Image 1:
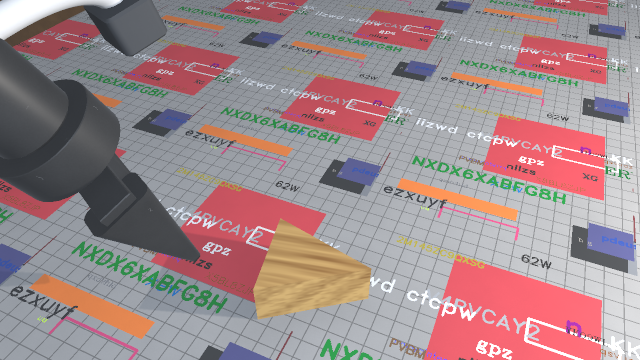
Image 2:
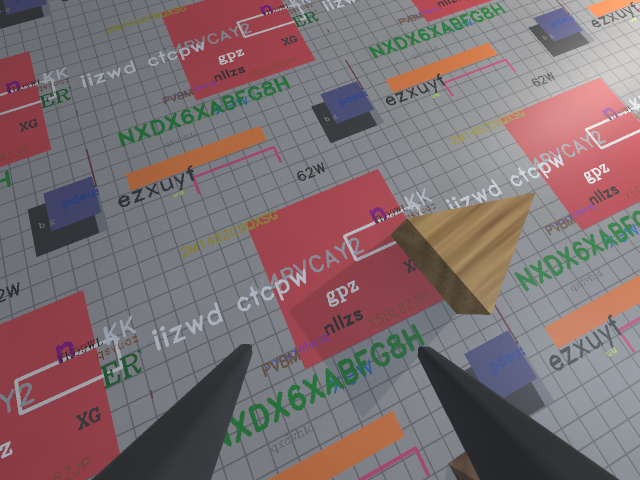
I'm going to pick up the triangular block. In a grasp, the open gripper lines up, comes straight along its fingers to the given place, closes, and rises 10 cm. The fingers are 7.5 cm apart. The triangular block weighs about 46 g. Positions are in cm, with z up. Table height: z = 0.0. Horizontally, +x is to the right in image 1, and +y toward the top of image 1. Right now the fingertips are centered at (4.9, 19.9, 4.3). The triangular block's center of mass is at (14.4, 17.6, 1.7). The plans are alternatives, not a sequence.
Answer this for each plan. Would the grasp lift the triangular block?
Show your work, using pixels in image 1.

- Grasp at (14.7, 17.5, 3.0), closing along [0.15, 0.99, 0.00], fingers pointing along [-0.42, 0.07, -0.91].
Open fingertips: (296, 308) and (315, 222)
Their height above the table: 3.0 cm
Way in: clear.
The fingers overlap it by 0.6 cm from their tips.
Width at the pads: 4.0 cm
Once gripped, the pads press on it about 25° from head-on.
Weight: about 46 g
Center of mass: (302, 272)
The pads can hold that.
Answer: Yes

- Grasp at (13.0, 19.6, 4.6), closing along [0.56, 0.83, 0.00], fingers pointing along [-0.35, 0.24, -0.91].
Open fingertips: (246, 258) and (312, 192)
Their height above the table: 4.6 cm
Way in: clear.
Between the pads: nothing. They close 1.2 cm short of it.
Answer: No
